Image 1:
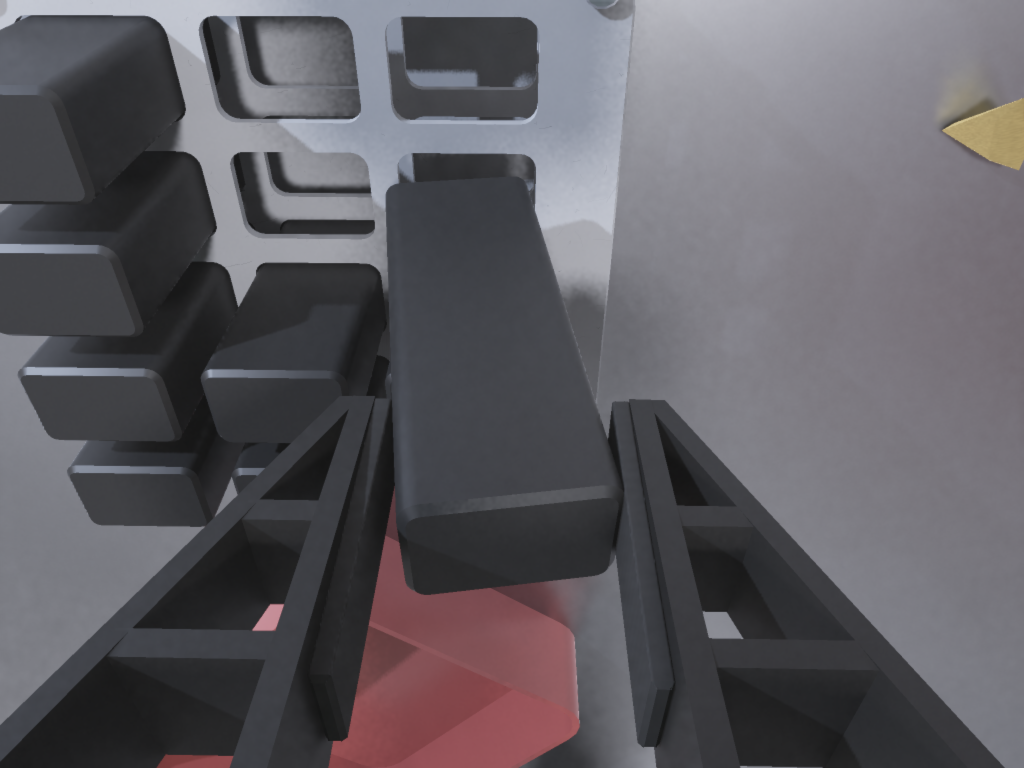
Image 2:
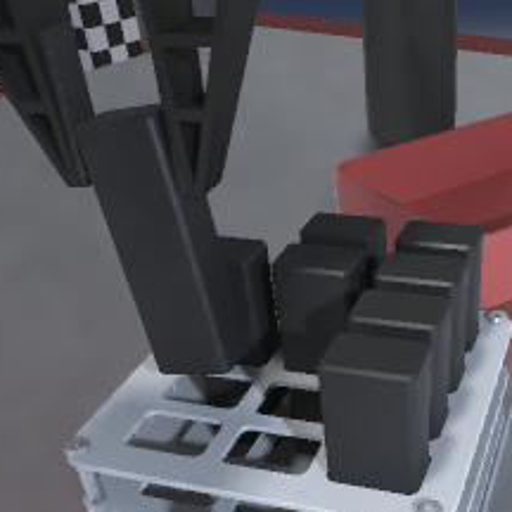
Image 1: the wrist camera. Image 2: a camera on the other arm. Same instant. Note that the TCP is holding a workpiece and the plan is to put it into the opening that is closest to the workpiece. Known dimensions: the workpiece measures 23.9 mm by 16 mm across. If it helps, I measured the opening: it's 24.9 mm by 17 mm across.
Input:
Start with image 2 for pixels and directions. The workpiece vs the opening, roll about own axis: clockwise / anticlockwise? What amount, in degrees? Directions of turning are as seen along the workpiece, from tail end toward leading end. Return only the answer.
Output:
0°
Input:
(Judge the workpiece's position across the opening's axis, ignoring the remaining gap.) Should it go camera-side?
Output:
No.
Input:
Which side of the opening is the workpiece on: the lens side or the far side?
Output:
the lens side
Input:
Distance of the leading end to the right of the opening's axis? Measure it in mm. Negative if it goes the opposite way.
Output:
0.7
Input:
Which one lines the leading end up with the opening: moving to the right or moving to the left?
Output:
left
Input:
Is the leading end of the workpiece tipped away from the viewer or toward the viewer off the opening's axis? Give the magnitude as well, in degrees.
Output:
8° toward
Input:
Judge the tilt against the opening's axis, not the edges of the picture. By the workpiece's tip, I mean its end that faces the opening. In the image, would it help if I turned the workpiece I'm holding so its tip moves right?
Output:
No
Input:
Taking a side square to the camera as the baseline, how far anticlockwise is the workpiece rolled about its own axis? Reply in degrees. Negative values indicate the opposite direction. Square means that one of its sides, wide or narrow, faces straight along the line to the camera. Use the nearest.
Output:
-35
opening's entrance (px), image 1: (467, 198)
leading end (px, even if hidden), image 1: (458, 219)
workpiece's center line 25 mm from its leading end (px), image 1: (472, 305)
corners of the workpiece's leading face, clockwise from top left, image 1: (389, 186), (521, 178), (520, 250), (397, 258)
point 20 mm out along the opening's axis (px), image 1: (460, 251)
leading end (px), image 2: (205, 362)
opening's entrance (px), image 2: (208, 387)
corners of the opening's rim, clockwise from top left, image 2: (184, 367), (257, 377), (234, 410), (158, 398)
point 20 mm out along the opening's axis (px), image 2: (195, 329)
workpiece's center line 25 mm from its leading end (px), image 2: (179, 281)
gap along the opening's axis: 9.5 mm
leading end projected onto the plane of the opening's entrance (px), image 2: (211, 389)
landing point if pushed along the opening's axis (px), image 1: (461, 196)
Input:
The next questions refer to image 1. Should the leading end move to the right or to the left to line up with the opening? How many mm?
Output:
1.2 mm right
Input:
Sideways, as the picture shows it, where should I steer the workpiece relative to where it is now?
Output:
Further right
